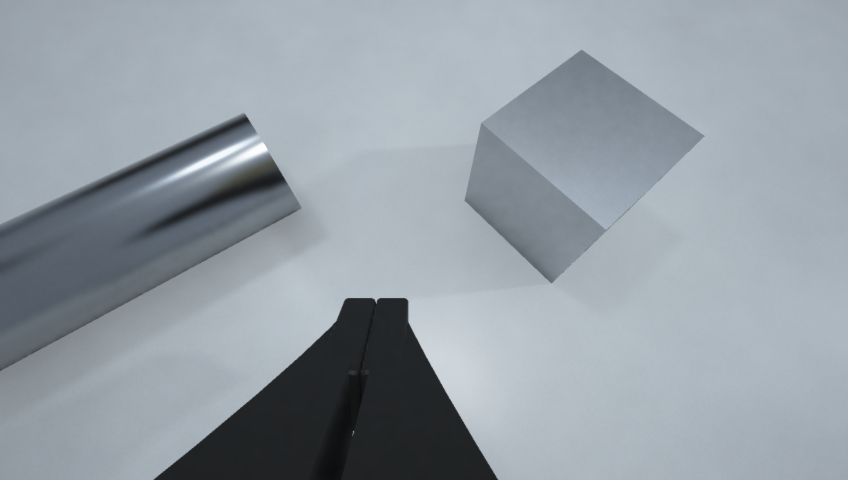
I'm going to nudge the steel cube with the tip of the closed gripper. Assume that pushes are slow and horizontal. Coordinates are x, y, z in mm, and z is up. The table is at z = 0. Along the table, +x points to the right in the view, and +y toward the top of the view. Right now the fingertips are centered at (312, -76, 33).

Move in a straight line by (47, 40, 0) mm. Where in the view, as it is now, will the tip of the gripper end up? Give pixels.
(548, 179)

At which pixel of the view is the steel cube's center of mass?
(565, 173)

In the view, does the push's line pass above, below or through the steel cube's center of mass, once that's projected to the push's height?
Through it

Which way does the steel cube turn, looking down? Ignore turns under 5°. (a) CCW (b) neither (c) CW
b
